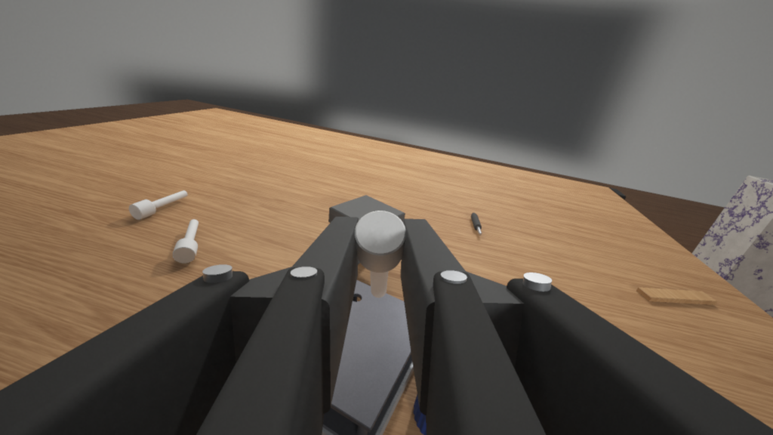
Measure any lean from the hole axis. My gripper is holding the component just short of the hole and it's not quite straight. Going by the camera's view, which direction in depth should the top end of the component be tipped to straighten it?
Away from the camera
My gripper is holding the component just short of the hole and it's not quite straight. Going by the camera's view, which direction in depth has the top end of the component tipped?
Toward the camera
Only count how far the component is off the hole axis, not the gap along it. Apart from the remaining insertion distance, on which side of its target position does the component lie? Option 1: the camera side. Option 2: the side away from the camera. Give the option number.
1
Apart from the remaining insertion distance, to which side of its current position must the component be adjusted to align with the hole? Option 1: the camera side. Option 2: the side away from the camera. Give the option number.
2
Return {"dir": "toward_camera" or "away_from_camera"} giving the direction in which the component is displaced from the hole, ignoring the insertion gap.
{"dir": "toward_camera"}
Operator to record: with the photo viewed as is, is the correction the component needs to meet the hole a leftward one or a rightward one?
Leftward
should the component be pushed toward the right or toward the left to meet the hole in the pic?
toward the left
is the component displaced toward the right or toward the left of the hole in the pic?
toward the right
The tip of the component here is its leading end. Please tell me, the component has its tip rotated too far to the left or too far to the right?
Too far to the right.
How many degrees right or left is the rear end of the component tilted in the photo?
4° left.
